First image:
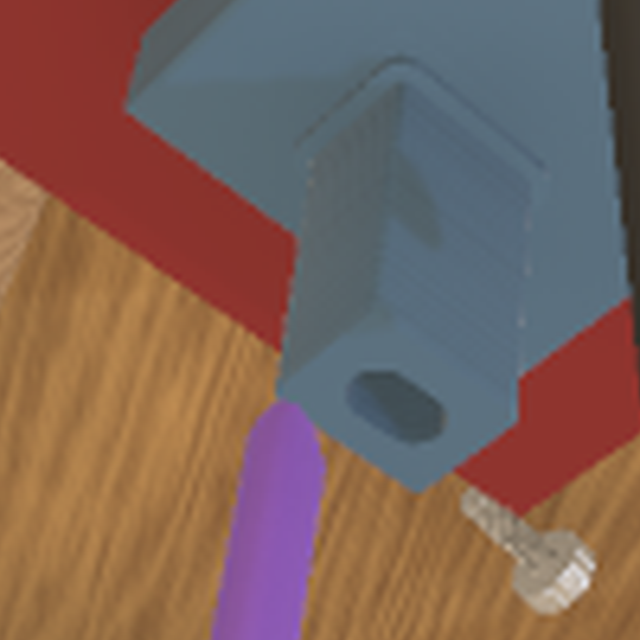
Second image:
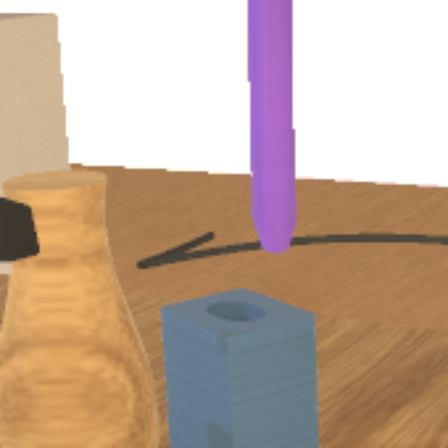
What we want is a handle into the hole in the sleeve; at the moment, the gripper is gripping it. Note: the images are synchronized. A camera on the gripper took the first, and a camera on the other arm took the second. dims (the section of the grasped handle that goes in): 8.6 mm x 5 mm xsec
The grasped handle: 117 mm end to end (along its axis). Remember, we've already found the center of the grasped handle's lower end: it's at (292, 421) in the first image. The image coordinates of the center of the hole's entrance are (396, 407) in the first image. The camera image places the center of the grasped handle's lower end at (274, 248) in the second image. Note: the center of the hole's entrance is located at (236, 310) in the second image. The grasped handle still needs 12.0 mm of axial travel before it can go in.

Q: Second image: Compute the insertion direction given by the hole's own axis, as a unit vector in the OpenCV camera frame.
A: [0.06, 0.97, 0.24]
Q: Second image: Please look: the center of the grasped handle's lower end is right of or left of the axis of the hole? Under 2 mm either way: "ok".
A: right
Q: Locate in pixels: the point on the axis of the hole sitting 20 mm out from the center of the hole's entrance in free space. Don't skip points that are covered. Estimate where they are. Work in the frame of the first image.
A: (379, 558)
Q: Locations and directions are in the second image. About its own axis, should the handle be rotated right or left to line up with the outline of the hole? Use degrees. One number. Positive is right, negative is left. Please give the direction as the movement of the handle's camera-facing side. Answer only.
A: 22
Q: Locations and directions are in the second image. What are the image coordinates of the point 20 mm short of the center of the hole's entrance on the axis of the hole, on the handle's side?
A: (229, 177)
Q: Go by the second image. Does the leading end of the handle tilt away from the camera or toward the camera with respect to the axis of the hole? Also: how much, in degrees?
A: toward, 1 deg
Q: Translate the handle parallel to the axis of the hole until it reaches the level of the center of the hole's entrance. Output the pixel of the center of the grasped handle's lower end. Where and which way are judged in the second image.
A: (278, 332)
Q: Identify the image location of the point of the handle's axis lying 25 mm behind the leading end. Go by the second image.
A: (270, 62)
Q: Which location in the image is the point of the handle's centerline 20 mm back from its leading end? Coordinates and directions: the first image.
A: (264, 587)
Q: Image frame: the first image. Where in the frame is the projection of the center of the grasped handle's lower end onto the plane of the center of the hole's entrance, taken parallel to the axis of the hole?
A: (306, 331)
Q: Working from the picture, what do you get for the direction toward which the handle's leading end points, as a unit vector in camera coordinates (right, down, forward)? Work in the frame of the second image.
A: [0.04, 0.97, 0.23]
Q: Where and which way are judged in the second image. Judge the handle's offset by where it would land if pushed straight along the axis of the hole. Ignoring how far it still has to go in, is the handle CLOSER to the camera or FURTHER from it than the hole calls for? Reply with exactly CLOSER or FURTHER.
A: CLOSER
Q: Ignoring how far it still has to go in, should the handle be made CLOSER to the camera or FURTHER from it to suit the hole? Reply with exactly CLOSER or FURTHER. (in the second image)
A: FURTHER
